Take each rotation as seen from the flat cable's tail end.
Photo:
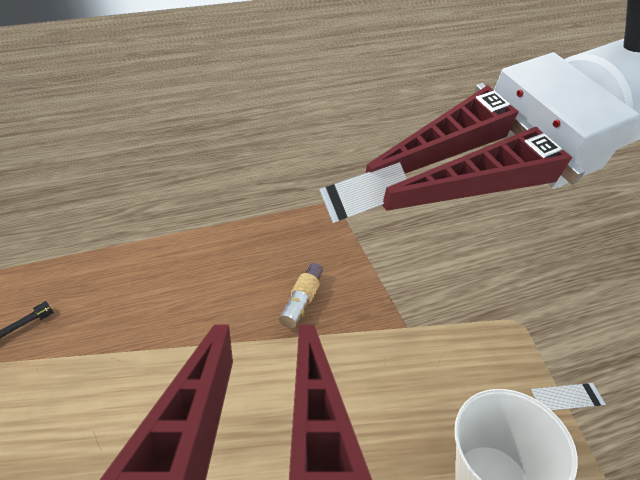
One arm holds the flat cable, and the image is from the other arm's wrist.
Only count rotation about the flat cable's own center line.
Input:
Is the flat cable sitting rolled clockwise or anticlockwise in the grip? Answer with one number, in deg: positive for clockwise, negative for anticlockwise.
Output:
-29.5
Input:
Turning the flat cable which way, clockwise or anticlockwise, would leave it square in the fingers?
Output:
Clockwise
